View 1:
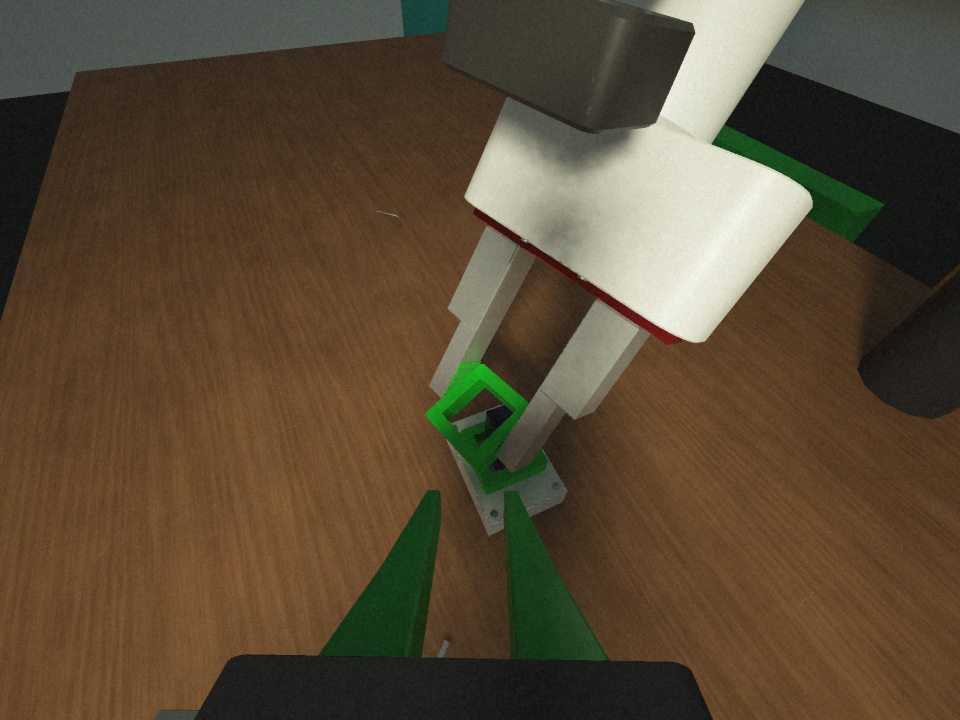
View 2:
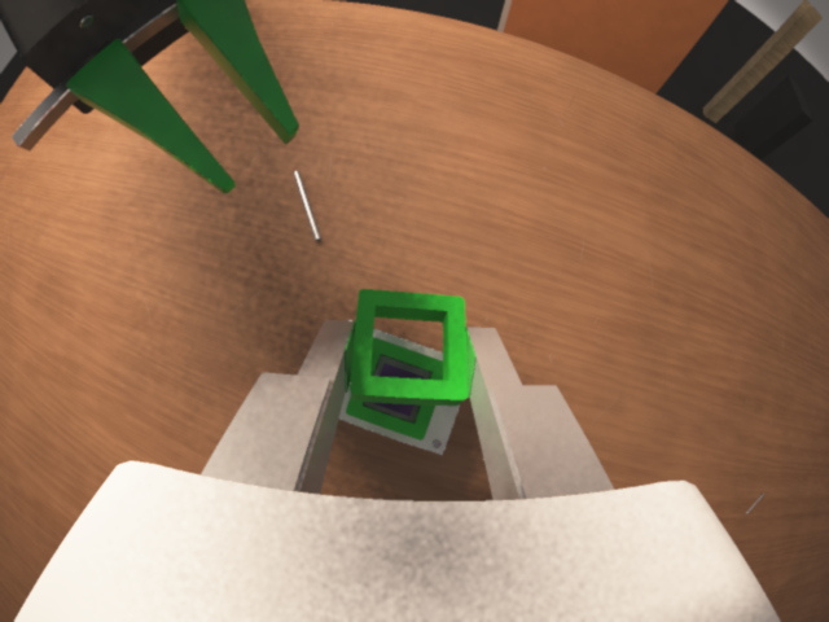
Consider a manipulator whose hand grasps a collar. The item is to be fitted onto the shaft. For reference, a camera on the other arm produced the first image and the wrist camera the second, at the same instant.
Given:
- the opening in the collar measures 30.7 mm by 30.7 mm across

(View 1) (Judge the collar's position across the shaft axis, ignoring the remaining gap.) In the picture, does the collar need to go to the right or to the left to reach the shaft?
It needs to go to the right.
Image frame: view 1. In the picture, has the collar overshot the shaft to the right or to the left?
It has overshot to the left.
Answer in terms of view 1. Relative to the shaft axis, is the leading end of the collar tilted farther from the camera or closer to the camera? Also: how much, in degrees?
farther, 8°
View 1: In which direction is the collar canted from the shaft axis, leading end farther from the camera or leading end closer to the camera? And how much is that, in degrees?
farther, 8°
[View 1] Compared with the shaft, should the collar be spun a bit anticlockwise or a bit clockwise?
clockwise
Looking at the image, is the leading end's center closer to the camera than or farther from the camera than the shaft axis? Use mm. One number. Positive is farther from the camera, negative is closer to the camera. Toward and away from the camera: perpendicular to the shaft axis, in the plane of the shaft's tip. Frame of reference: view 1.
-9.3
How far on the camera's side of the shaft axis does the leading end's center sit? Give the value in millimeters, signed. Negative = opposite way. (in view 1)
9.3
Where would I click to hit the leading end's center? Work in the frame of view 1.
(483, 420)
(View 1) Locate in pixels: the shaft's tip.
(507, 418)
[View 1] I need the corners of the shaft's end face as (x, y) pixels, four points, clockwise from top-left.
(486, 411), (513, 401), (528, 425), (499, 436)
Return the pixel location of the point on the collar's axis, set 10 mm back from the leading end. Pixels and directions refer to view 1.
(479, 413)
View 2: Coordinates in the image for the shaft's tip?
(397, 389)
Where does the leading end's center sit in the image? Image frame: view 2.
(407, 352)
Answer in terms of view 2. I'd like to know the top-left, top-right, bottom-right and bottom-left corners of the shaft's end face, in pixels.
(384, 362), (424, 376), (410, 416), (369, 402)
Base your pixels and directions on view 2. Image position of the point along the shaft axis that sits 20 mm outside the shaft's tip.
(396, 390)
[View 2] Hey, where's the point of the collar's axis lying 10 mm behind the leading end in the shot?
(410, 343)
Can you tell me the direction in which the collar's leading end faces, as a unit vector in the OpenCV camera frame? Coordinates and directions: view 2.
[-0.13, 0.45, 0.89]
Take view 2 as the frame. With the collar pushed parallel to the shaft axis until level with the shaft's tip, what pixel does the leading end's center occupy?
(407, 354)
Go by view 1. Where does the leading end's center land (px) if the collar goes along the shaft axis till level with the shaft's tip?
(482, 429)
